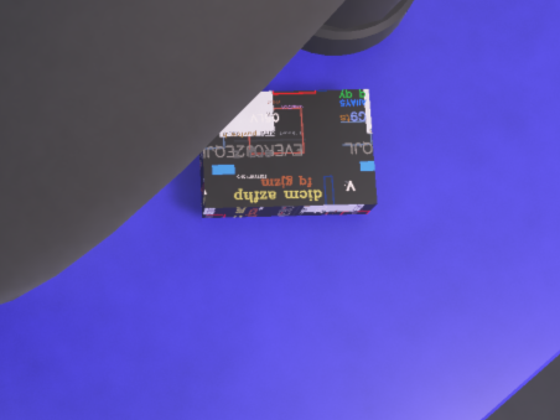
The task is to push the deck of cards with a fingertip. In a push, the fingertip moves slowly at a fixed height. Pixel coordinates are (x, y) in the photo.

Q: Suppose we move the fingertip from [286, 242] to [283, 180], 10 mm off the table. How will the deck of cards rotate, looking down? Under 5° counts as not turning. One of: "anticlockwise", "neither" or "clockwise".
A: neither
